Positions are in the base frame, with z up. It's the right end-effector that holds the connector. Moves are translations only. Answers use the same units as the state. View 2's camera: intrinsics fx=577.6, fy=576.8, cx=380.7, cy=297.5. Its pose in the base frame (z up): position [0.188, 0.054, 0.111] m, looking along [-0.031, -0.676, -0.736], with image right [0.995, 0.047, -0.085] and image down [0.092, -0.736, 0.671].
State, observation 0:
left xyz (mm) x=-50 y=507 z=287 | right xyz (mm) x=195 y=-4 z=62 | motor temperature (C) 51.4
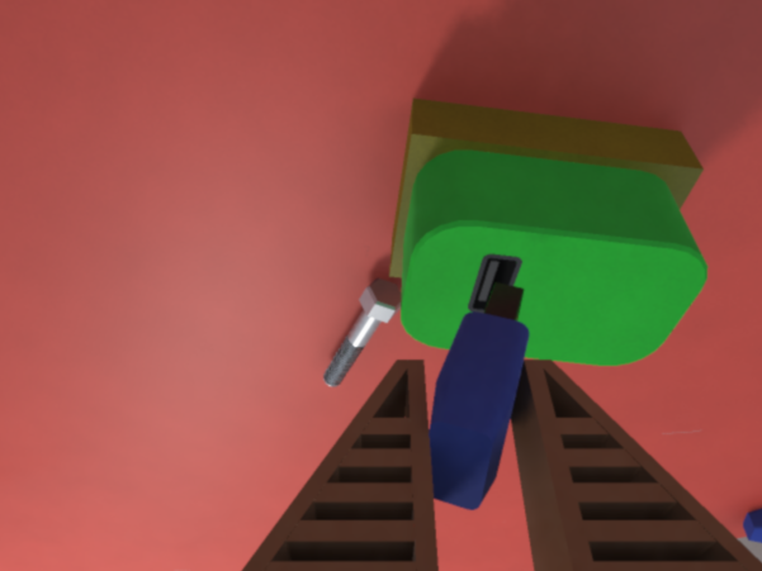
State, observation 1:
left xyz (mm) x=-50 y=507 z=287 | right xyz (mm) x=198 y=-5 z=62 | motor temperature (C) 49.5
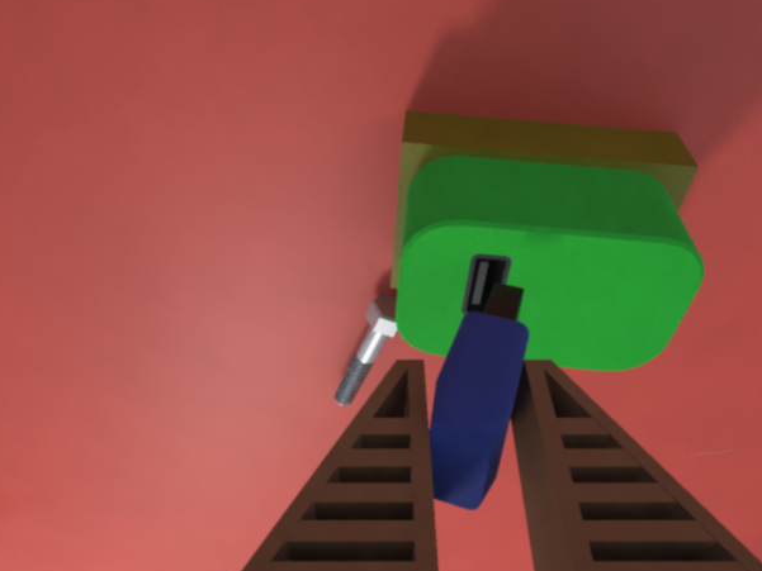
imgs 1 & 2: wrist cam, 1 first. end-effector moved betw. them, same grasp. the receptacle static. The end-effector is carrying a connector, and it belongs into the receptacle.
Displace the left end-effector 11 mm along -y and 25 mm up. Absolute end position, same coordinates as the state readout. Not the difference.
x=-50 y=496 z=312
